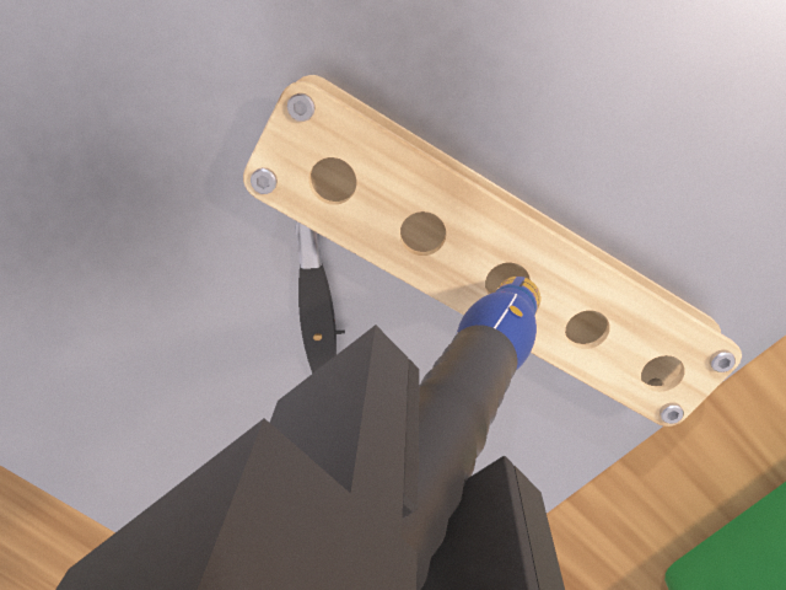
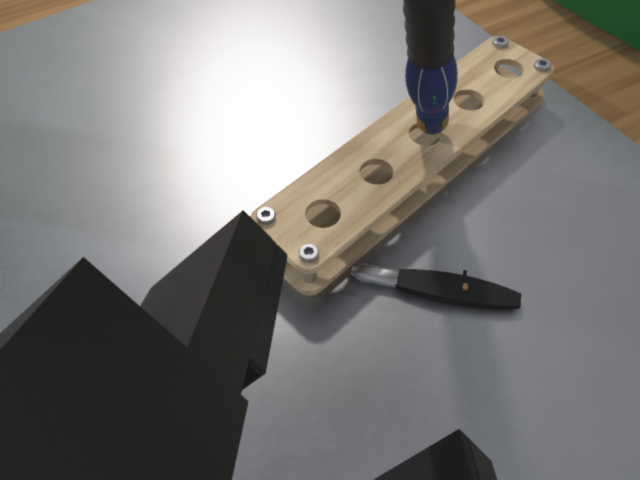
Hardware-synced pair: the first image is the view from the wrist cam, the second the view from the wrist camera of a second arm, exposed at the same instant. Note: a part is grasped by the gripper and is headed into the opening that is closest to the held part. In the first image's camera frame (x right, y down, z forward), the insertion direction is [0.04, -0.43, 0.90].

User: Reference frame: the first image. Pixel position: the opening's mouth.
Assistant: [507, 283]

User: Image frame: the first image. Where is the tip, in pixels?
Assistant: [518, 297]

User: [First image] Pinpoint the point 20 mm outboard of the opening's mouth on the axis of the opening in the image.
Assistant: [517, 318]

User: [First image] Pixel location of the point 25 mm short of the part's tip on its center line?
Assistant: [499, 329]

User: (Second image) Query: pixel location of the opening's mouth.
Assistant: [424, 133]

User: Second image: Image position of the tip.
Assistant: [432, 121]

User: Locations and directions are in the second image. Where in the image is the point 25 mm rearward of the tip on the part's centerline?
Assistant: [431, 81]

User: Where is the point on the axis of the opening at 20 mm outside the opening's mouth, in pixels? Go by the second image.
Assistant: [433, 91]

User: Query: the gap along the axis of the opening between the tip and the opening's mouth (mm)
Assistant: 4

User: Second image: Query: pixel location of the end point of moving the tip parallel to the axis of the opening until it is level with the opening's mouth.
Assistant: [430, 130]

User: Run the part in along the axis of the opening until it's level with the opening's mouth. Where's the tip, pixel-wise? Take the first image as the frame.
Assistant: [516, 289]

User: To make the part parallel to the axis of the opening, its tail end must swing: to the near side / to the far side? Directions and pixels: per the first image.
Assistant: far side

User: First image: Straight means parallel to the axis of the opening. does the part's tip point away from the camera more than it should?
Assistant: yes

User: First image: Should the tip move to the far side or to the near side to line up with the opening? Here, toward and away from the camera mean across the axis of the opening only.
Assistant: near side

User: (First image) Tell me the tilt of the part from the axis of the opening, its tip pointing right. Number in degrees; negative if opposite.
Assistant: 14

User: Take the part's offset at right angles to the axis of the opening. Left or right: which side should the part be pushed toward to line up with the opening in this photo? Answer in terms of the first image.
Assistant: left

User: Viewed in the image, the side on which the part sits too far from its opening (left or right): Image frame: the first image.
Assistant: Right
